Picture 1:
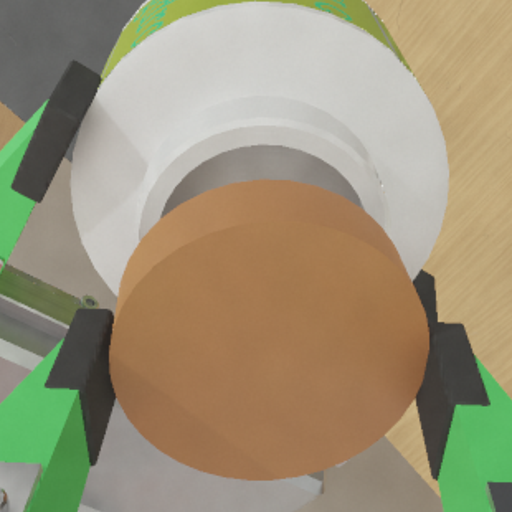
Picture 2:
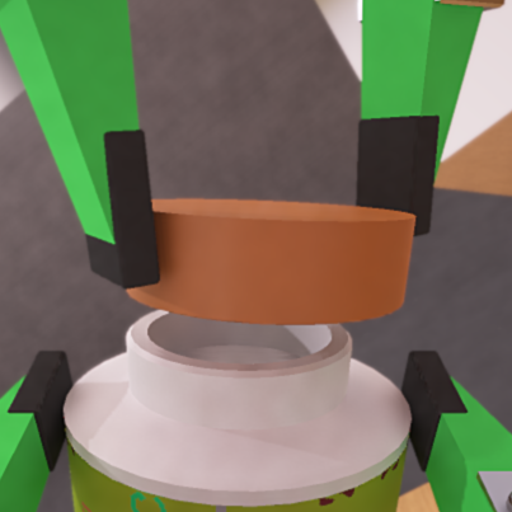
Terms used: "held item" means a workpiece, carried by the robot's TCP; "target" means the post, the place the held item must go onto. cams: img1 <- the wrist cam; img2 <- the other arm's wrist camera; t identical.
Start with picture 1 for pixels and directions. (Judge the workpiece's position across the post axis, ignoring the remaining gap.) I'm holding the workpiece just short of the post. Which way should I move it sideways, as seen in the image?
Right.
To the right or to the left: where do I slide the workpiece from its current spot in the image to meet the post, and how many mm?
To the right, 0.6 mm
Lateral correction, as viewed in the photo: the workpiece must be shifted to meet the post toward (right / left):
Right
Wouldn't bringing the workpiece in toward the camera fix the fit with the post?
Yes
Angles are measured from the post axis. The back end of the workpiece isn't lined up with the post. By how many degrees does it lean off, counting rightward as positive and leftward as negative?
+3°
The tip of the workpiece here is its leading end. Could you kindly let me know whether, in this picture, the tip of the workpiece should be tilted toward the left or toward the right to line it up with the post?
The tip should be tilted toward the right.
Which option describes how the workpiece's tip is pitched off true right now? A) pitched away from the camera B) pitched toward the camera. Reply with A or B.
A
